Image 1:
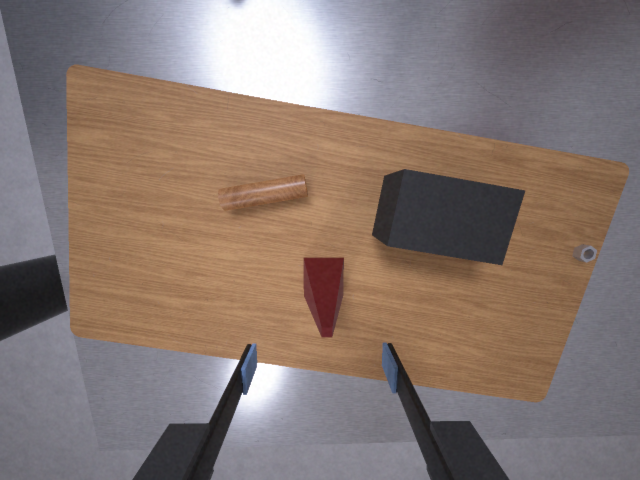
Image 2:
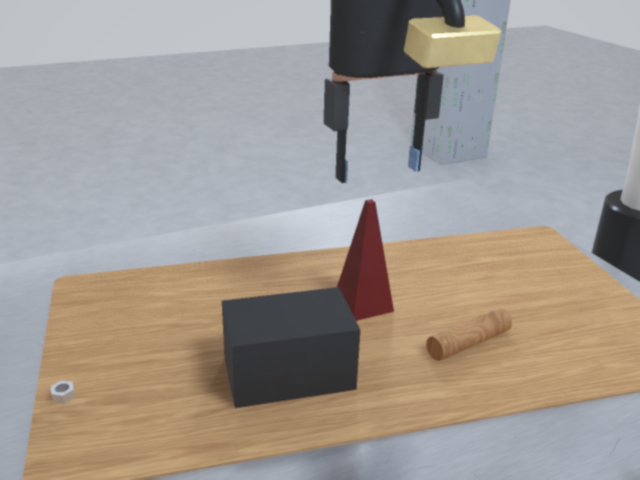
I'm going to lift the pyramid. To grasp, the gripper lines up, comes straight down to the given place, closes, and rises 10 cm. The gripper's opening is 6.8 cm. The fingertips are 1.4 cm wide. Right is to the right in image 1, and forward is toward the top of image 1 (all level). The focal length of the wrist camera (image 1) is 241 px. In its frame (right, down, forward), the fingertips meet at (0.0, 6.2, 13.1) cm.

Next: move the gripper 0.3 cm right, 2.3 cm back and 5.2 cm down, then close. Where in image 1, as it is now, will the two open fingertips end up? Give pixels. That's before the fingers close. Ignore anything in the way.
(278, 338) and (366, 337)

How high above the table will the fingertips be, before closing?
8.6 cm

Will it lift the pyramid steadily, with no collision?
No
